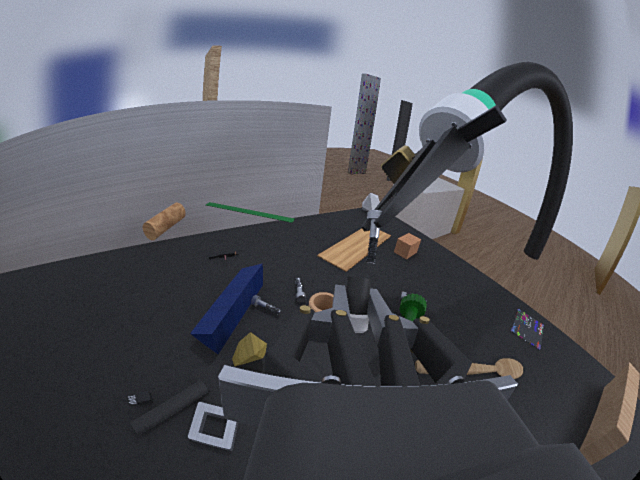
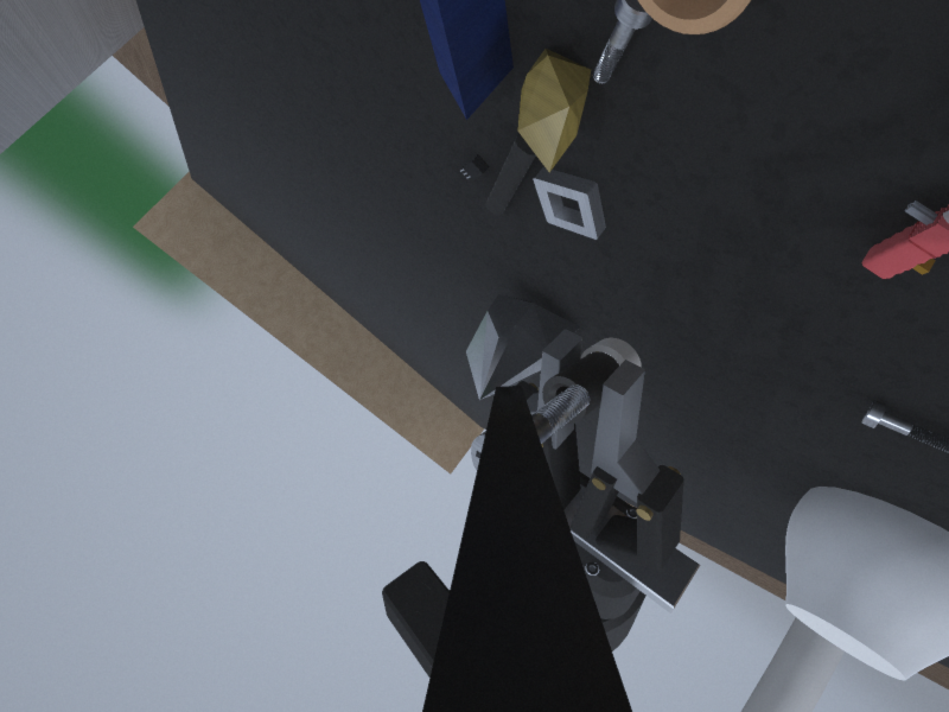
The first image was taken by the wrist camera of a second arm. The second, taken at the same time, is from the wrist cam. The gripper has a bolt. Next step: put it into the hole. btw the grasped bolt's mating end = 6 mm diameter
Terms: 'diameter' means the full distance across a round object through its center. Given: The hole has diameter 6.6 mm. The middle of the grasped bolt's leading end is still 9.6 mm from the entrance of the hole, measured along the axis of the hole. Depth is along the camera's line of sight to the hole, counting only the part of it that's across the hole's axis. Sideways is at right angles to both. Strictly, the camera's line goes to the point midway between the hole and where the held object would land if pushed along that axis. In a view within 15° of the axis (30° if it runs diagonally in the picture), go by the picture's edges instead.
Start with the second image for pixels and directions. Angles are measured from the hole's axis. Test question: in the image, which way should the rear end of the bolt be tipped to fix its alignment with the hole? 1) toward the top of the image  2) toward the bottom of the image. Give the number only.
1
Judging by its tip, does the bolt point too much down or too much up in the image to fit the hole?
up
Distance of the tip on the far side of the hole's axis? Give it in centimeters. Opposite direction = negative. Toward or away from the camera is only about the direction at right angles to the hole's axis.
-1.3
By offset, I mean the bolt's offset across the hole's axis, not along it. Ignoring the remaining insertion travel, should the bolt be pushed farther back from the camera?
Yes.
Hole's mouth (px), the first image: [359, 278]
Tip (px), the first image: [370, 263]
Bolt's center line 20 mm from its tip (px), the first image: [374, 230]
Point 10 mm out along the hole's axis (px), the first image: [361, 260]
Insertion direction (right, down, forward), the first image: [-0.13, 0.97, -0.18]
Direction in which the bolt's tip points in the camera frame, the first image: [-0.16, 0.97, -0.16]
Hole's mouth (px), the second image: [563, 400]
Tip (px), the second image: [578, 395]
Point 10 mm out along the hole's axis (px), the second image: [541, 415]
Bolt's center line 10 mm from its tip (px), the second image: [555, 414]
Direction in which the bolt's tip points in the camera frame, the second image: [0.64, -0.34, 0.68]
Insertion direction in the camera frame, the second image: [0.66, -0.32, 0.68]
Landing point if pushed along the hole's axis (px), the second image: [599, 381]
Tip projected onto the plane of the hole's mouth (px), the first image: [368, 279]
